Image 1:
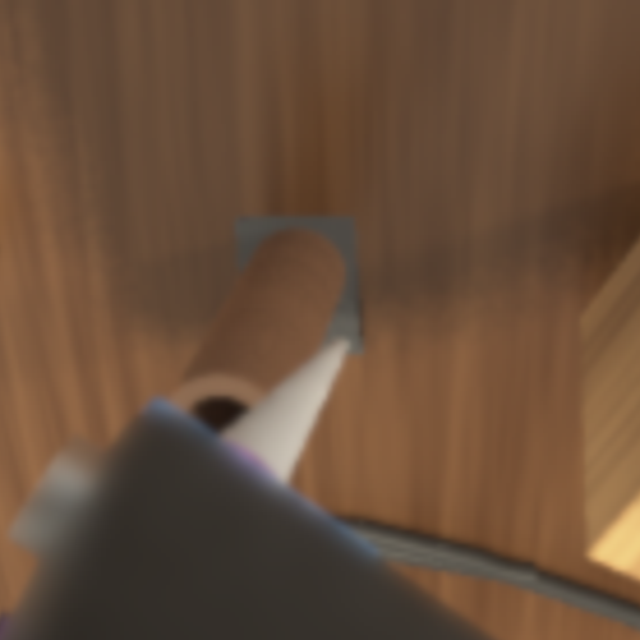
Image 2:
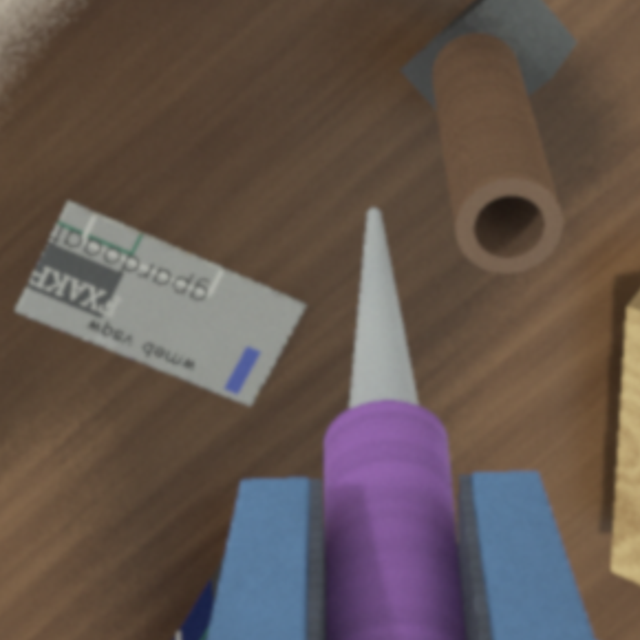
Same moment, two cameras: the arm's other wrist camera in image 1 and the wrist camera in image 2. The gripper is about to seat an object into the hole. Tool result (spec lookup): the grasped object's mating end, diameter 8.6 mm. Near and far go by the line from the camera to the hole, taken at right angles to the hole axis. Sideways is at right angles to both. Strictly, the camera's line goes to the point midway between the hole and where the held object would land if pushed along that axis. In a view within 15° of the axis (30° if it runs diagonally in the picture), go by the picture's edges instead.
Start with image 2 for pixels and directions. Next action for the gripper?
Swing the object's back end 8° closer to the camera, pivoting on its tip. Move the object 18 mm right and 6 mm farther from the camera. Then guide it straight in.
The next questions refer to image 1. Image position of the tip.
(340, 345)
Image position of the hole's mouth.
(222, 433)
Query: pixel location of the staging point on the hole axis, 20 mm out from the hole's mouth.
(183, 520)
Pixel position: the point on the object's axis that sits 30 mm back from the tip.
(261, 449)
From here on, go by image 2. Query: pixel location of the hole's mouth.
(509, 227)
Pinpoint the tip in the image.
(374, 213)
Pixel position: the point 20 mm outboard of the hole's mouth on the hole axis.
(526, 303)
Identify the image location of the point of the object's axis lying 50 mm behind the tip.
(387, 483)
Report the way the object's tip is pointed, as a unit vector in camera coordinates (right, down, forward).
[-0.02, -0.64, 0.77]
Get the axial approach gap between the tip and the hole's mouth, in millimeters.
2 mm
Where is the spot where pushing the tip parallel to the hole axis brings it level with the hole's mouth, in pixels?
(373, 206)
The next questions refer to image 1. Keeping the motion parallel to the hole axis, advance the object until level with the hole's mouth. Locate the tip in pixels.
(342, 338)
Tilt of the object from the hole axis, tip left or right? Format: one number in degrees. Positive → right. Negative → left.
7
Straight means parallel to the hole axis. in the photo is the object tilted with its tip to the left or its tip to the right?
right
